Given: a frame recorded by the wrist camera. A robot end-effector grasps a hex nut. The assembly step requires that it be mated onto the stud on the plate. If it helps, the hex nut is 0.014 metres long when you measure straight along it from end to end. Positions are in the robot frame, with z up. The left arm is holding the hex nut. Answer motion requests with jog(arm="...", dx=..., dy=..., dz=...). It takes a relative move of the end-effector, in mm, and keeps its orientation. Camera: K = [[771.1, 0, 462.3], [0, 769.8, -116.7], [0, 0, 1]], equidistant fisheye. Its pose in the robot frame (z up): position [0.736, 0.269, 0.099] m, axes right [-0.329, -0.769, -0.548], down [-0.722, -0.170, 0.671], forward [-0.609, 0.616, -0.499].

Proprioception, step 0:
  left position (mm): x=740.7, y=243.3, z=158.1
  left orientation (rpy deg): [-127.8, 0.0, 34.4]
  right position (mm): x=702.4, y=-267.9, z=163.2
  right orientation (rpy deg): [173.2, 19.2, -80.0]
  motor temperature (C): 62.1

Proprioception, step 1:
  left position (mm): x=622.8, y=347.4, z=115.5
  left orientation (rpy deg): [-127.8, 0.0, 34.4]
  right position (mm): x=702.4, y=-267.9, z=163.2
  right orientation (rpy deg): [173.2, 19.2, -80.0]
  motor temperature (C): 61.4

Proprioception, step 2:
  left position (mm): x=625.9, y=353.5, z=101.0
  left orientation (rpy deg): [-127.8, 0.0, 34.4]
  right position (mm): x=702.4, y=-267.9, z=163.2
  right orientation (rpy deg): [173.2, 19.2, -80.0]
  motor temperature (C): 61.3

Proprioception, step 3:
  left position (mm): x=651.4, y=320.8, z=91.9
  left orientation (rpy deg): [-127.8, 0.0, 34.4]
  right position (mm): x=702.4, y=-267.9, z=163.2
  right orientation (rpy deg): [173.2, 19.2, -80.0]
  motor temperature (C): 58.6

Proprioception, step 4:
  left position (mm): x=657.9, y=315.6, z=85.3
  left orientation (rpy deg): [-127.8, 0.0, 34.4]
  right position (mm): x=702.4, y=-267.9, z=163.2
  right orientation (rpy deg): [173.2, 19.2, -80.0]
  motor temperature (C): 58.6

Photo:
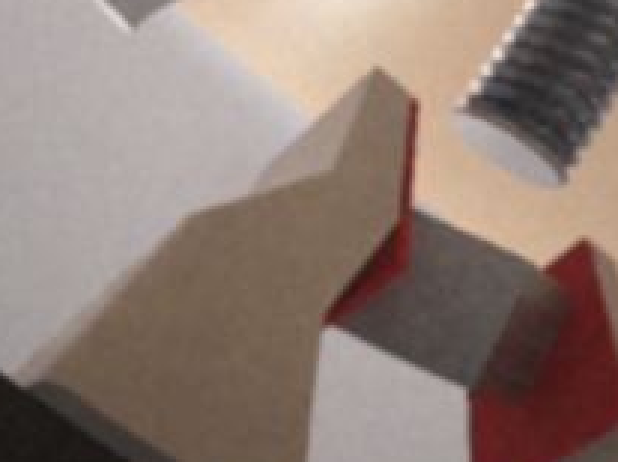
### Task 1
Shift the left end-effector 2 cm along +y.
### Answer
jog(arm="left", dx=0.0, dy=20.0, dz=0.0)
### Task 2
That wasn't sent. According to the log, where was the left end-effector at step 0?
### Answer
x=740.7, y=243.3, z=158.1
